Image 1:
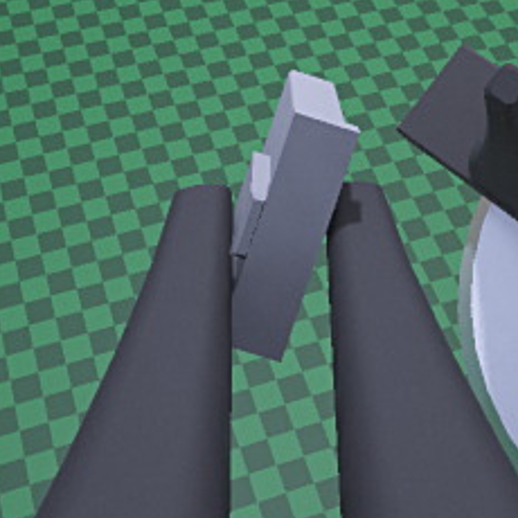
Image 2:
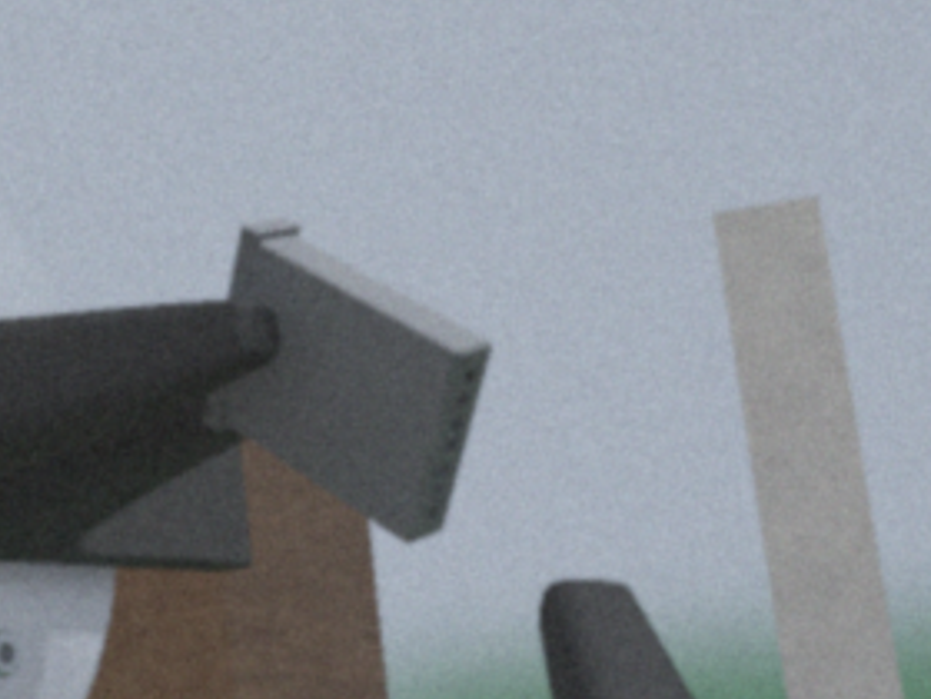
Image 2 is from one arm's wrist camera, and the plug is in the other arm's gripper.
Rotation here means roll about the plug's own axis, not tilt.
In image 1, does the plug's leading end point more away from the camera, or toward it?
away
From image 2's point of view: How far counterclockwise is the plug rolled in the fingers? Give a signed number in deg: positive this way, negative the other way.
19
